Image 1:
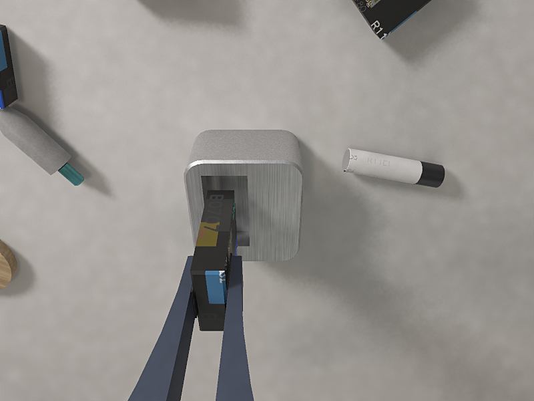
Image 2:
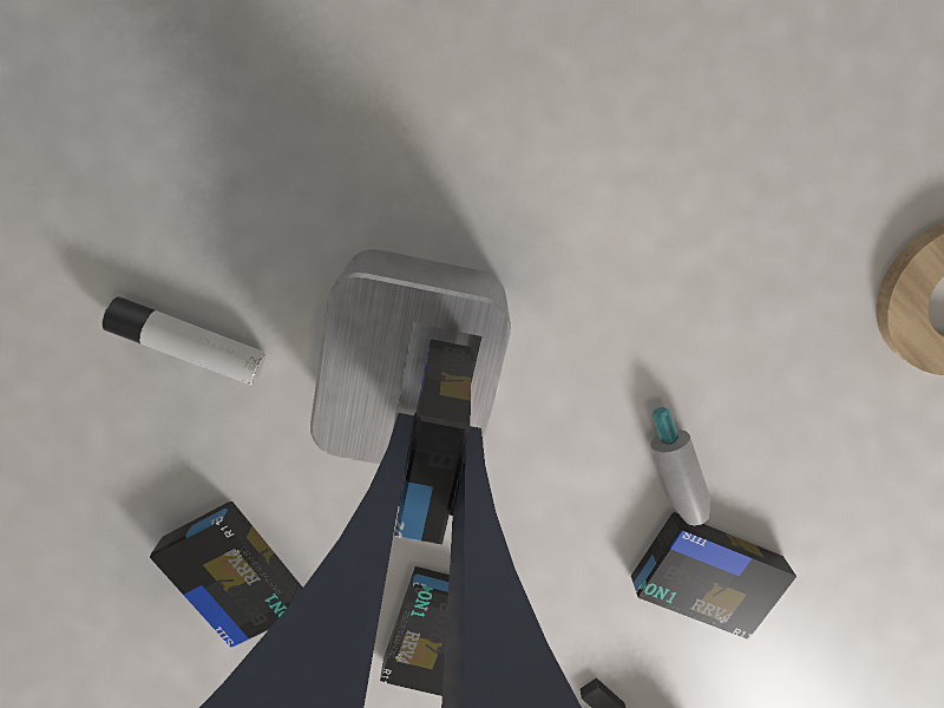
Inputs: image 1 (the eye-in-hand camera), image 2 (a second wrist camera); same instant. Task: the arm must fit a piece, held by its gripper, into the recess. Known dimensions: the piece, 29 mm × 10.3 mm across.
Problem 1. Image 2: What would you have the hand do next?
It's lined up and straight, so slide it straight in.
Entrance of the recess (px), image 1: (226, 213)
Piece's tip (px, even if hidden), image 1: (223, 218)
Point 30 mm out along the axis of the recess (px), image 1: (219, 265)
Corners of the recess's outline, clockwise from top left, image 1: (200, 175), (247, 175), (249, 246), (209, 246)
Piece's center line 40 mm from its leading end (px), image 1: (212, 293)
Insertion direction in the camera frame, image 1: [0.00, -0.58, 0.81]
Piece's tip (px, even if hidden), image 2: (440, 392)
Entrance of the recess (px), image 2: (434, 393)
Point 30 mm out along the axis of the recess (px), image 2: (427, 449)
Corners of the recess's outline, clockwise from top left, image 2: (413, 322), (482, 336), (454, 459), (389, 447)
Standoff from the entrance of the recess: 1.5 mm
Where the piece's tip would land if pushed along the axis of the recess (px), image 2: (440, 390)
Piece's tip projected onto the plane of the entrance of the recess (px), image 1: (223, 215)
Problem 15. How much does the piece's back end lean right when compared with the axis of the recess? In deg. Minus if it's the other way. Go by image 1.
0
